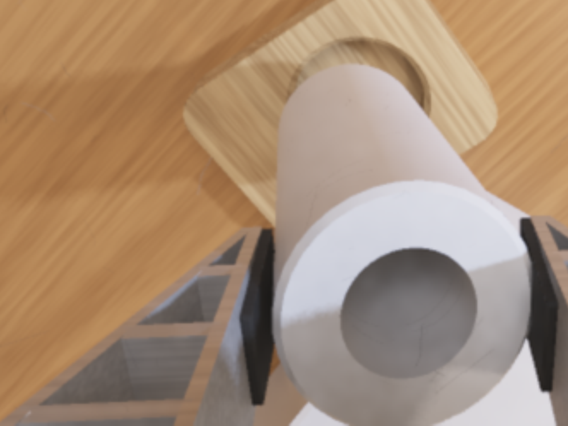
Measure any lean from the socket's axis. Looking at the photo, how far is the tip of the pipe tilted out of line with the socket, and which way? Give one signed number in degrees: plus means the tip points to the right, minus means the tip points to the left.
-7°

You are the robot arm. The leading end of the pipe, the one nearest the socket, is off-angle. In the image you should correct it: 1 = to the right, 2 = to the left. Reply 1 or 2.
1

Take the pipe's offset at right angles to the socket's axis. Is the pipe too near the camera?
Yes

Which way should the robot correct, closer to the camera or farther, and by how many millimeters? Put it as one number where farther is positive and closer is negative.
+1.1 mm

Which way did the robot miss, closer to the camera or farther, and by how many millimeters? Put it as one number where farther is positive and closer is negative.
-1.1 mm

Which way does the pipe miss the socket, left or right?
left

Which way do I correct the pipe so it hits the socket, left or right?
right

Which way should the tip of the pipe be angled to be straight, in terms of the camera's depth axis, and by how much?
Toward the camera, 13°
